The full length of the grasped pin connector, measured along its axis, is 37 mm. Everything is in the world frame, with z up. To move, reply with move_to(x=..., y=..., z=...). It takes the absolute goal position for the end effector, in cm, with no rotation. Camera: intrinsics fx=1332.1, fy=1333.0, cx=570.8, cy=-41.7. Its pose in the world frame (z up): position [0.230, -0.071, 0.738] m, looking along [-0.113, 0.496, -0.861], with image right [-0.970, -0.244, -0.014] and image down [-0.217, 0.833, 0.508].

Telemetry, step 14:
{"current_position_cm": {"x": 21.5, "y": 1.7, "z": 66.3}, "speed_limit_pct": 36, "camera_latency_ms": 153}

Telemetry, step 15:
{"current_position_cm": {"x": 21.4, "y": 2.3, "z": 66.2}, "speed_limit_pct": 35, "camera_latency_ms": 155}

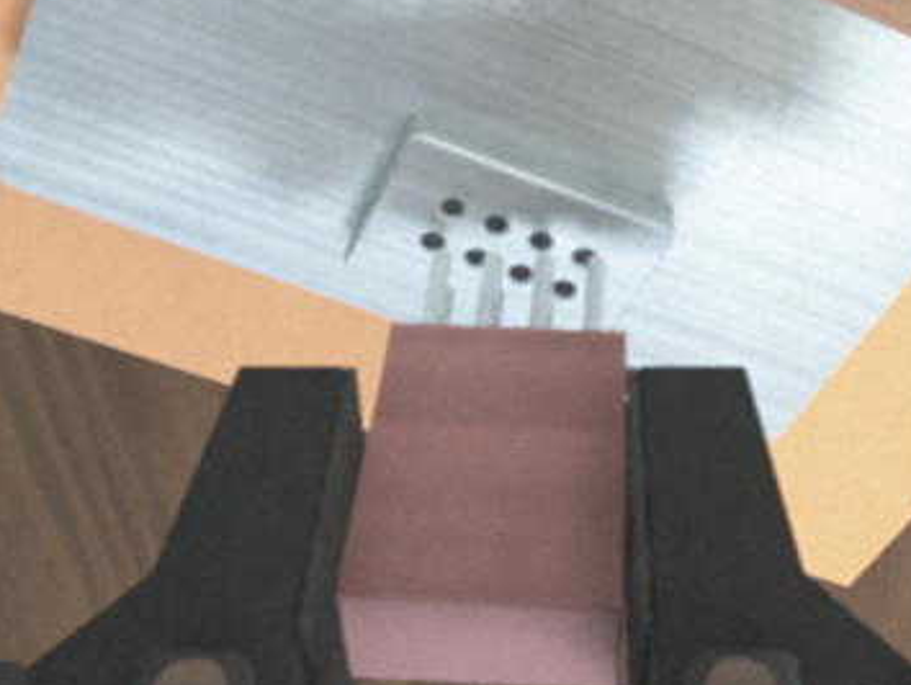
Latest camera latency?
155 ms
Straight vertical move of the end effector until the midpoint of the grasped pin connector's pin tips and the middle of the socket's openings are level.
move_to(x=21.4, y=2.3, z=65.5)
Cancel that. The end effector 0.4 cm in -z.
move_to(x=21.4, y=2.3, z=65.8)
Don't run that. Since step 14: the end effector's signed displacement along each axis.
{"x": -0.1, "y": 0.6, "z": -0.1}
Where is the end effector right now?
{"x": 21.4, "y": 2.3, "z": 66.2}
